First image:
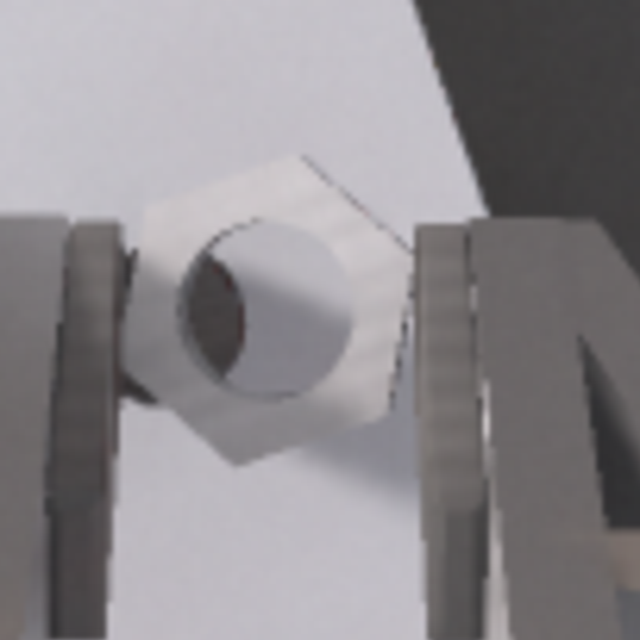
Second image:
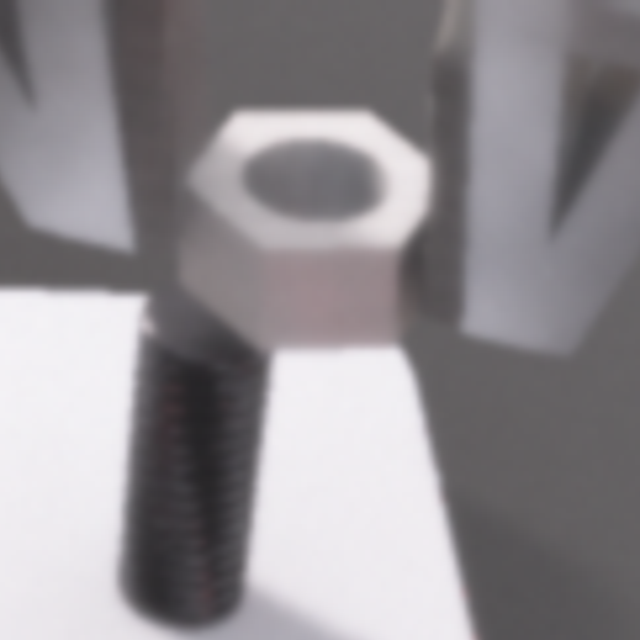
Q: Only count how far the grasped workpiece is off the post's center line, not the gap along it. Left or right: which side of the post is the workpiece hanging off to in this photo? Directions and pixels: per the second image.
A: right
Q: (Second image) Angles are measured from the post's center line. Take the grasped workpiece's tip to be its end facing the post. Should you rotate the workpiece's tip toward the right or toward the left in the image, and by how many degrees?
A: Toward the left, 4°
